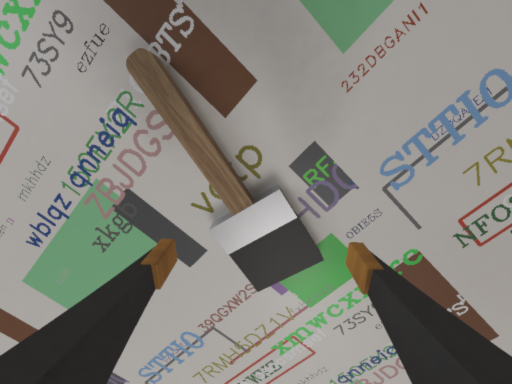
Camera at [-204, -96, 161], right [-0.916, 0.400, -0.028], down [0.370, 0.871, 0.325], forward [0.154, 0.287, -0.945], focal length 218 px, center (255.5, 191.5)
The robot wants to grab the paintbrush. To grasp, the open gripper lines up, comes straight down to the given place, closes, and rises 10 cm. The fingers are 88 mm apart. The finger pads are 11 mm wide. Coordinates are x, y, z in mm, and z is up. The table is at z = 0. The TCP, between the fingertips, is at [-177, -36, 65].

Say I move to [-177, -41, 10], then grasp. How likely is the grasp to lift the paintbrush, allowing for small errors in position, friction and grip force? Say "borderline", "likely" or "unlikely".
borderline

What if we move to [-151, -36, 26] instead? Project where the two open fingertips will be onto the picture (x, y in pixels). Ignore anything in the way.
[165, 230] and [289, 232]

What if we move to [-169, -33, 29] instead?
[188, 227] and [316, 229]

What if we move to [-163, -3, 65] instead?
[184, 303] and [339, 307]

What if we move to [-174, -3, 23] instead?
[215, 254] and [333, 256]
